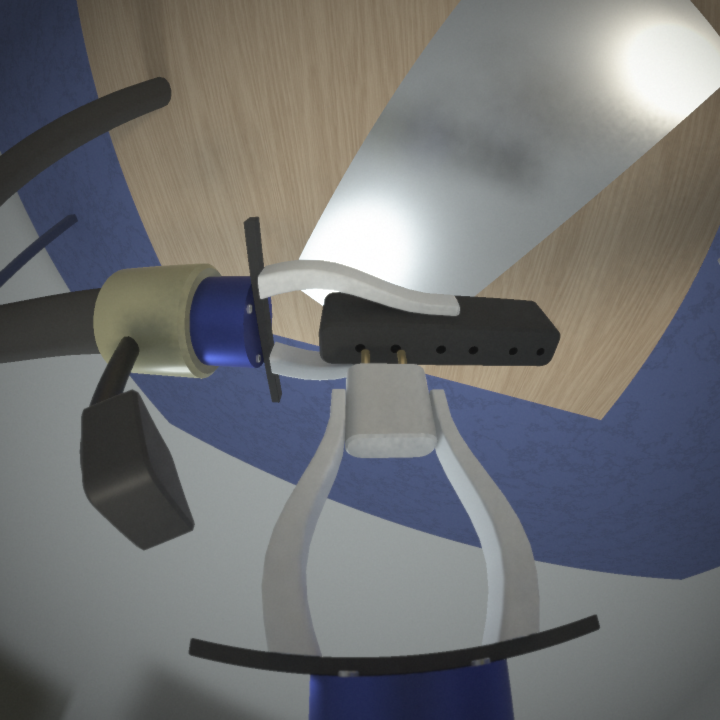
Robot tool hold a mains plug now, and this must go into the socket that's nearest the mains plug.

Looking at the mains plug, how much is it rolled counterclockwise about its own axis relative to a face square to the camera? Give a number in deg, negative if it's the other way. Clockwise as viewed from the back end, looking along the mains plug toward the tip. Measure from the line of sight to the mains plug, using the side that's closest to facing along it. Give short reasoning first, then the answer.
Across its tip, its midline runs from [361, 351] to [404, 352]
Square to the camera, that would run from [361, 354] to [405, 350]
So it's rolled about 8° clockwise
Answer: -8
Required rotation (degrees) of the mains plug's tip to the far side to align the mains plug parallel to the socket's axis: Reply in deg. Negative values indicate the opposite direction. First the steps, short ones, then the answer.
If it were straight, the mains plug would be seen about 37° from end-on
It's seen about 43° from end-on
Its back end leans 43 - 37 = 6° to the far side, so its tip points to the near side
Answer: 6
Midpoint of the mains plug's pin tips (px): [383, 352]
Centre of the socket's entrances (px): [378, 348]
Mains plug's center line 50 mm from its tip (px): [390, 430]
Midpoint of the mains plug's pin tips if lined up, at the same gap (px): [378, 351]
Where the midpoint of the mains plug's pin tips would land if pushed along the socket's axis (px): [383, 348]
